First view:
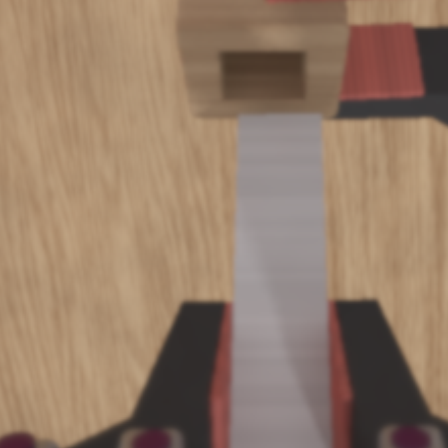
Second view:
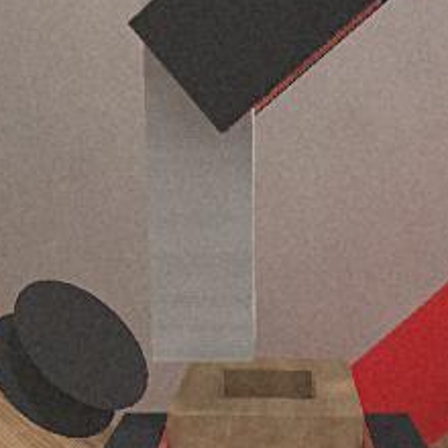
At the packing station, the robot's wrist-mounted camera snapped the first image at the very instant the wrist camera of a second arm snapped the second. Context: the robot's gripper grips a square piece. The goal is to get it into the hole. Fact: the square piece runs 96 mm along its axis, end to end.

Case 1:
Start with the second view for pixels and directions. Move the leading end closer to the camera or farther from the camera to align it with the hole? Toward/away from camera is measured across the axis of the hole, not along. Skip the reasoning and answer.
Farther
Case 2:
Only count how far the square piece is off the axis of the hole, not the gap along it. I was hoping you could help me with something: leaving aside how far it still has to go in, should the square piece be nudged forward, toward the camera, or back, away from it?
back
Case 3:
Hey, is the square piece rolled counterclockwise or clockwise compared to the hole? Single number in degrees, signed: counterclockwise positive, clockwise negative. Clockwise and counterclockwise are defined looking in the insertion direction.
+1
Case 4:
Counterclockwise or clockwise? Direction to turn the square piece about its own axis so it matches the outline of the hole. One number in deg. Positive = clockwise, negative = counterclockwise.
+1
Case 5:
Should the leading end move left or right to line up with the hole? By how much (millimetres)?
Right, 10.0 mm
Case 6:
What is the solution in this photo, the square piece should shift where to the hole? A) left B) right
B
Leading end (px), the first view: (279,135)
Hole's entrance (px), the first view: (263,77)
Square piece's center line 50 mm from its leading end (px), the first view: (280,393)
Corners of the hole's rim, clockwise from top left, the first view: (218,52), (307,52), (303,101), (223,100)
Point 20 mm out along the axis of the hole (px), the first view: (263,172)
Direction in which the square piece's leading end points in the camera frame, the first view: [-0.01, -0.91, 0.42]
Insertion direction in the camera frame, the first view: [-0.01, -0.91, 0.42]
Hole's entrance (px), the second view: (266,382)
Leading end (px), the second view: (207,348)
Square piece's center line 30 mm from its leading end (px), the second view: (204,165)
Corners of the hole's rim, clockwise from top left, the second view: (224,367), (311,368), (315,398), (216,397)
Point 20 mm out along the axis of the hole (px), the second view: (267,266)
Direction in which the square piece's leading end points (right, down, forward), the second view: [0.00, 0.98, 0.18]
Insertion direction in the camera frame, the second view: [0.00, 0.98, 0.18]
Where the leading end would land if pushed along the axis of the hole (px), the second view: (207,387)
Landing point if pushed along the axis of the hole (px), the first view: (279,106)
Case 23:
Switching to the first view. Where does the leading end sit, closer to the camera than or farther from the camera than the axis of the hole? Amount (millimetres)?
Farther, 9.9 mm
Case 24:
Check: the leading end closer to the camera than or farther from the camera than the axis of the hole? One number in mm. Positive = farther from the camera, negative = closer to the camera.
+9.9
